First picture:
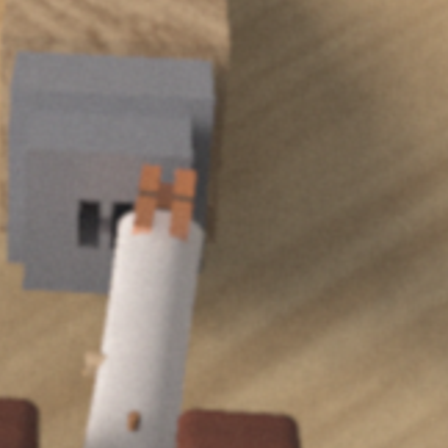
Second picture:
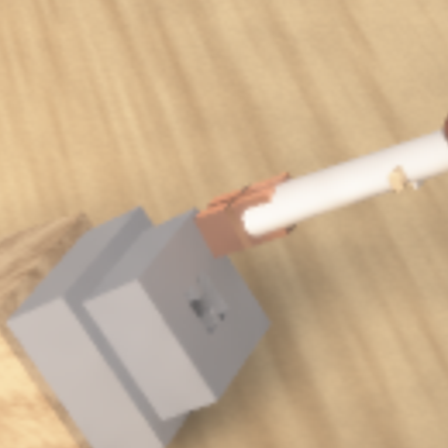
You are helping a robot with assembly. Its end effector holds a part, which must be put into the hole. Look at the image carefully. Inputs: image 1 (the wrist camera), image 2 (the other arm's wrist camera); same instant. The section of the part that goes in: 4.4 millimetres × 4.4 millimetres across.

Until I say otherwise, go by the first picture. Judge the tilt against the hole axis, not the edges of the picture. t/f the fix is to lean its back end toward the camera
true
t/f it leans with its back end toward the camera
false
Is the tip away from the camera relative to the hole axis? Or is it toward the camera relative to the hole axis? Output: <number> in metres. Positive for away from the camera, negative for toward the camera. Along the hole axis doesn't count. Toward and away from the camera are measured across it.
-0.0048
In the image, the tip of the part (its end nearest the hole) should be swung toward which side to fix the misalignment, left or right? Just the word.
left
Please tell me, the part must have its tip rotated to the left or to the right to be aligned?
To the left.
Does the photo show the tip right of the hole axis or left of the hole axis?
Right
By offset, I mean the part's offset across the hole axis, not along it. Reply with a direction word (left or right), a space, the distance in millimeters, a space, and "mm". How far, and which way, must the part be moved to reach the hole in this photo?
left 5.1 mm
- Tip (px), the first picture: (167, 188)
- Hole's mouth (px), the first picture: (105, 225)
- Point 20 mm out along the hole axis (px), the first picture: (96, 377)
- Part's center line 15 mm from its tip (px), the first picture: (150, 305)
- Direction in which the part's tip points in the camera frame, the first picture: [0.14, -0.38, 0.91]
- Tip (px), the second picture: (214, 228)
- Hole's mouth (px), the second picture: (206, 302)
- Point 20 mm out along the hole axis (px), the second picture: (386, 229)
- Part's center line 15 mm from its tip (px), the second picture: (344, 184)
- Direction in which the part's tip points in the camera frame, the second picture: [-0.64, 0.14, 0.75]
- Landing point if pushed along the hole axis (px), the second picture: (199, 234)
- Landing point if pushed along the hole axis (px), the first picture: (166, 177)
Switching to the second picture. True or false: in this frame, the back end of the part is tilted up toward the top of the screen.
False
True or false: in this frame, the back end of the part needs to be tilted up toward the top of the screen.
True
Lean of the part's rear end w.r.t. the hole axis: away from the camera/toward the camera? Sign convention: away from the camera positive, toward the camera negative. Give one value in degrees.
-4
